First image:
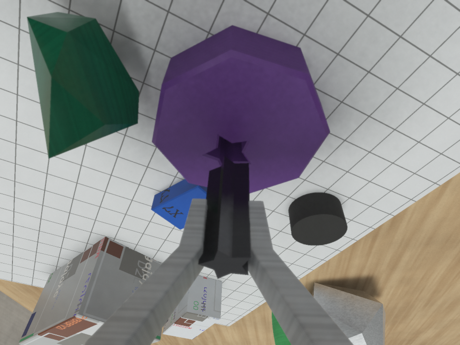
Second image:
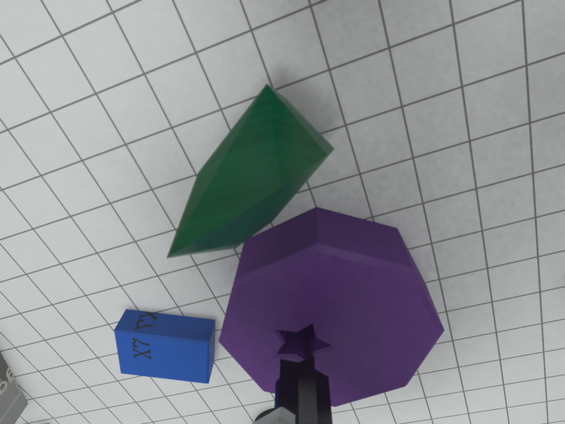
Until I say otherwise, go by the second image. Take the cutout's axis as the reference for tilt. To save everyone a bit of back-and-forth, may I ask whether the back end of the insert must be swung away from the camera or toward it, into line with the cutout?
Away
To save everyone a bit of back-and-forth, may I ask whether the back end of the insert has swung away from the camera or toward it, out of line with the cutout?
Toward
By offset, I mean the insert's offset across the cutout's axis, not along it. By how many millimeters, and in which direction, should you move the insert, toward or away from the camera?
1.5 mm toward the camera
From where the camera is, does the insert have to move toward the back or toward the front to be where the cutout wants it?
front
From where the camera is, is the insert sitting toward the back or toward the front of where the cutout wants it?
back
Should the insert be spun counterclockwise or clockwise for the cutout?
Counterclockwise
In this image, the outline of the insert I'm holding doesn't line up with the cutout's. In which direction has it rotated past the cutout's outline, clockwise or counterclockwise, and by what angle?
Clockwise, 7°.
